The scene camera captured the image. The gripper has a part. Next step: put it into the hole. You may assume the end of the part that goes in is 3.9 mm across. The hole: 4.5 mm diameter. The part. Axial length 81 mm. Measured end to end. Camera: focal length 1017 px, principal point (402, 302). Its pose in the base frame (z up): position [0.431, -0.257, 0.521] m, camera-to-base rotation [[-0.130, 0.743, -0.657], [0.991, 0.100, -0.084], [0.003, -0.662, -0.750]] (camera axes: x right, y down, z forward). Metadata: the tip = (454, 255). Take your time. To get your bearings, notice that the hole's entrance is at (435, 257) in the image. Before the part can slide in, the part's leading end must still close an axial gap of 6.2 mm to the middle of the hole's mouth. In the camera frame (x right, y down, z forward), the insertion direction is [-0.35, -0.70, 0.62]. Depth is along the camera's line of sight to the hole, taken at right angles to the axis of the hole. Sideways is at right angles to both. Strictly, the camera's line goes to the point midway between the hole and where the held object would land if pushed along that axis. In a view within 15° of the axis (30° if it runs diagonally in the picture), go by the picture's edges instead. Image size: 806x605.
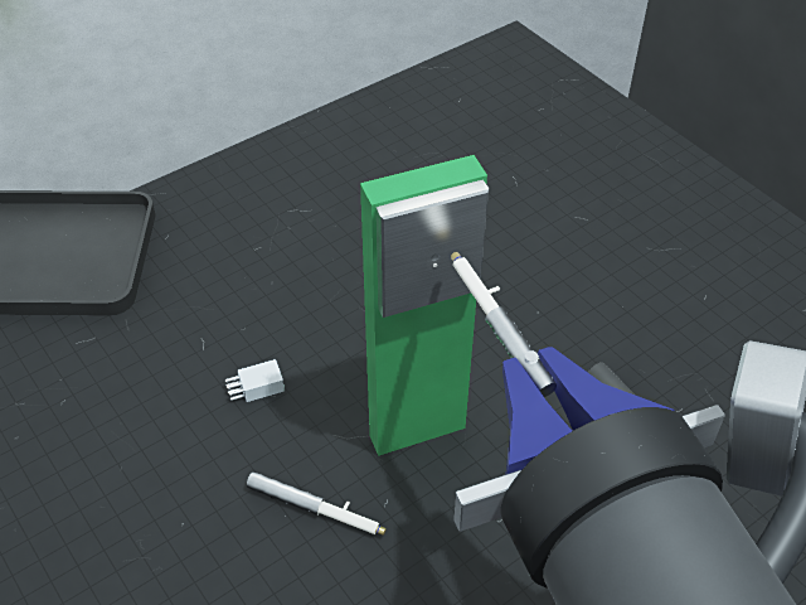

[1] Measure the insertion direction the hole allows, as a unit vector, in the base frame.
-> [-0.88, -0.47, 0.00]

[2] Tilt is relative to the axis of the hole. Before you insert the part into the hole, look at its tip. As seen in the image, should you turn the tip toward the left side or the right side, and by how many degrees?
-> The right side, 3.8 degrees

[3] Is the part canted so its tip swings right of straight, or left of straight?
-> Left

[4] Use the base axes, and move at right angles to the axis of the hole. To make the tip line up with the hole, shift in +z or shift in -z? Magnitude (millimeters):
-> -z, 4.9 mm

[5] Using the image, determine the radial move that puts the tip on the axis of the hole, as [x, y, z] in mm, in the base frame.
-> [3.2, -5.9, -4.9]

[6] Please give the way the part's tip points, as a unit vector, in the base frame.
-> [-0.84, -0.55, 0.03]

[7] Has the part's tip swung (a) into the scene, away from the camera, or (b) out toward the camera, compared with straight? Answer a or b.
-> b

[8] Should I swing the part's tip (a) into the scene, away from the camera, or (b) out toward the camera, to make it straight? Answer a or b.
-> a

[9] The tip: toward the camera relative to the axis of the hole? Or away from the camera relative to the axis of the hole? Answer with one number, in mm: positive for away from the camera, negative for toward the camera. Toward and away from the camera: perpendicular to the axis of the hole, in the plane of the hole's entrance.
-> -2.1

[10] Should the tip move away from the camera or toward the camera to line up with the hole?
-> away

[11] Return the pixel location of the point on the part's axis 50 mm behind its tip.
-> (509, 335)

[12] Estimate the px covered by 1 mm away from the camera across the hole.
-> 1.4

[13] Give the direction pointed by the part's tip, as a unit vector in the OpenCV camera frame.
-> [-0.43, -0.70, 0.57]

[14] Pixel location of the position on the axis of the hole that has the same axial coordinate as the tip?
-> (440, 266)

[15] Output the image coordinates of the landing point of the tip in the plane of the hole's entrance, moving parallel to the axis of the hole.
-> (449, 246)

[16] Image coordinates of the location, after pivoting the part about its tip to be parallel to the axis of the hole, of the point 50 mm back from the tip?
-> (500, 336)

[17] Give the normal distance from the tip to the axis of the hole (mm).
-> 8.3 mm
